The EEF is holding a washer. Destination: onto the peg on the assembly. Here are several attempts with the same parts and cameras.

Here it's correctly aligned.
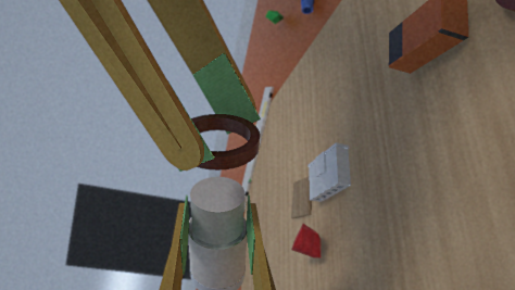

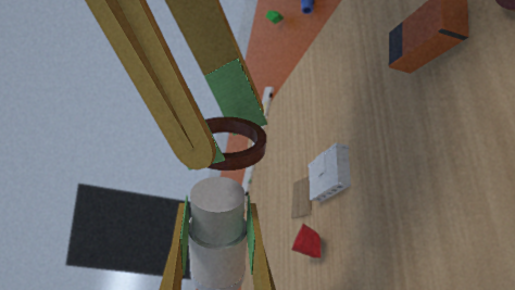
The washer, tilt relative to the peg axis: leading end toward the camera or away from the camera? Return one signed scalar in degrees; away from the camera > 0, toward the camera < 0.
0
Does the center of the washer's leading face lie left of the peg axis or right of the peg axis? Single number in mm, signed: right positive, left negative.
3.2
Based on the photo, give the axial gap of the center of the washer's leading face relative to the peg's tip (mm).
19.8 mm

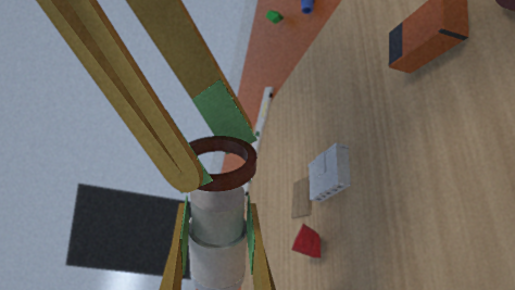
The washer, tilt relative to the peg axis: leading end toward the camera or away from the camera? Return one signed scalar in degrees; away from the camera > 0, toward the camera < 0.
-1
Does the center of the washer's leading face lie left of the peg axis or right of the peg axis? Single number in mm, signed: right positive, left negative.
-0.3
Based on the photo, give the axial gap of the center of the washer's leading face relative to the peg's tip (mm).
13.5 mm

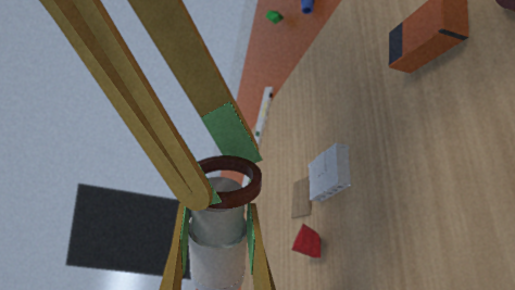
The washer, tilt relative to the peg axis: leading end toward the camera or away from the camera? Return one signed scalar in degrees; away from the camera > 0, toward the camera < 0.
-4
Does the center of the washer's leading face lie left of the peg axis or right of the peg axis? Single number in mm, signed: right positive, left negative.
2.5
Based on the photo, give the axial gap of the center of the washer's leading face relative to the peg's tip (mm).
3.3 mm

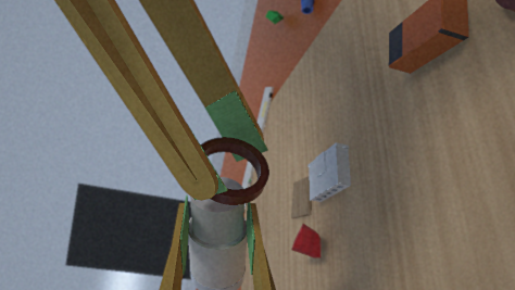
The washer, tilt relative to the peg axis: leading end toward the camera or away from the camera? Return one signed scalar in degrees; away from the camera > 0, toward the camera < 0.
13
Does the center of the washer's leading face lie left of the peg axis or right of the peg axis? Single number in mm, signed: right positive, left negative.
4.4
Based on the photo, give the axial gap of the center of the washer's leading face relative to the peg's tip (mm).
8.3 mm

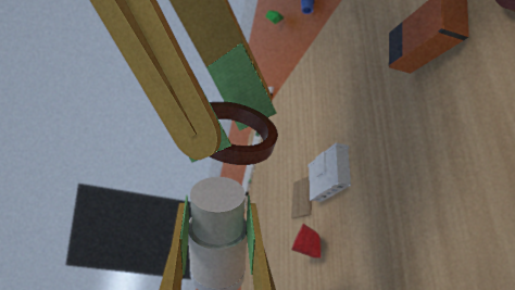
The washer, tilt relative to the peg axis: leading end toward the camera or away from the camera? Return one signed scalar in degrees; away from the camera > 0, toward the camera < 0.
3
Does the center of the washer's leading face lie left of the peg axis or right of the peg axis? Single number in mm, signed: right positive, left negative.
5.0
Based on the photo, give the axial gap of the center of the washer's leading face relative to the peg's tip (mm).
29.1 mm

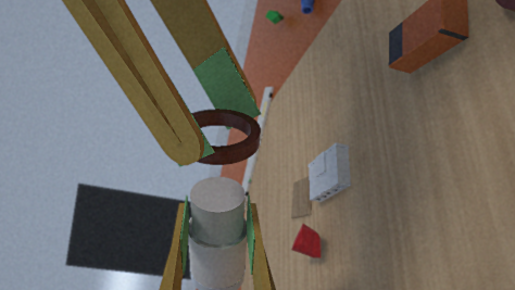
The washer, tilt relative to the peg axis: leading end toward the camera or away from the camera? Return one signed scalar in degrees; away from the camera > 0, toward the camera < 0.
0
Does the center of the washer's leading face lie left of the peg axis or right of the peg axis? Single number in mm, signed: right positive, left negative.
0.1
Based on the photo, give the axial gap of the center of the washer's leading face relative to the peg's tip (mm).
25.3 mm

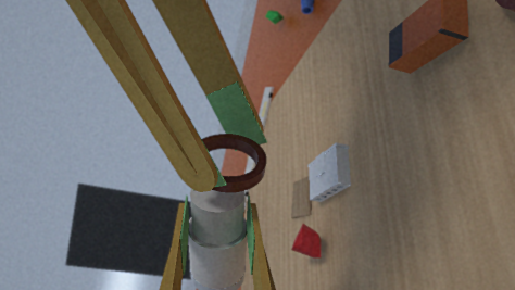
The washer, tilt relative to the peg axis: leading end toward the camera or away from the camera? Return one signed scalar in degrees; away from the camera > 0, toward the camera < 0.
5
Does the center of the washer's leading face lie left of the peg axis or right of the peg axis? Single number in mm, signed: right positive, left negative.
4.0
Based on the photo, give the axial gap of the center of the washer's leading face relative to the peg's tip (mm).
9.5 mm
